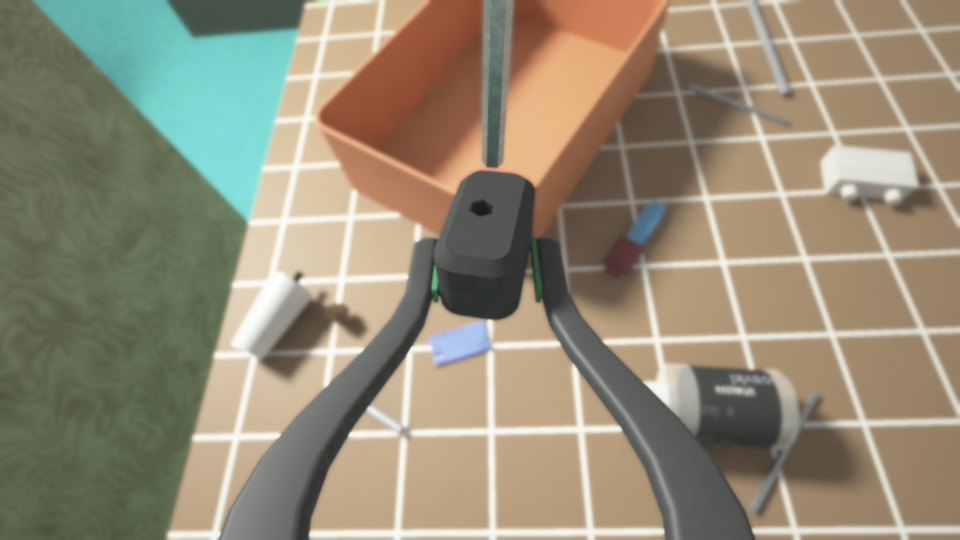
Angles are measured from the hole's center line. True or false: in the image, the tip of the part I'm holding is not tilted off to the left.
False

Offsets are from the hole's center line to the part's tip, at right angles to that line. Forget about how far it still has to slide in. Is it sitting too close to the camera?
No

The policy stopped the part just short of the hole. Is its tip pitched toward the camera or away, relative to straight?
Its tip is pitched away from the camera.

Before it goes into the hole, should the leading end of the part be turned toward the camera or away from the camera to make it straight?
toward

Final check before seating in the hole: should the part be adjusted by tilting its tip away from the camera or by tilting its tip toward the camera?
It should be adjusted by tilting its tip 3° toward the camera.

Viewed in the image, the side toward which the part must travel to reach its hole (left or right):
Left

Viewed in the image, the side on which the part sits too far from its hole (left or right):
Right

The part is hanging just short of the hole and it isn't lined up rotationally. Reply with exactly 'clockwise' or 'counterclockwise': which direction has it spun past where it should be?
clockwise

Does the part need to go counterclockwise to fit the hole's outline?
Yes

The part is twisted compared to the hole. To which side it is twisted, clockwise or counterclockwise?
Clockwise
